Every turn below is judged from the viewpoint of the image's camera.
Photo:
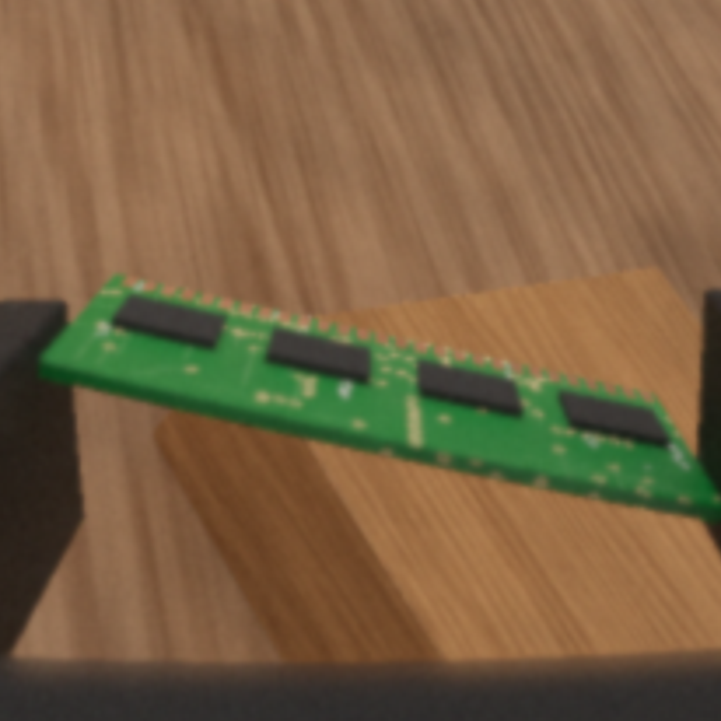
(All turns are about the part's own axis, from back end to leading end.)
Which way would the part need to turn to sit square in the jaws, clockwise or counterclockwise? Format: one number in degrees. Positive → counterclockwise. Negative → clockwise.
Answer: 14
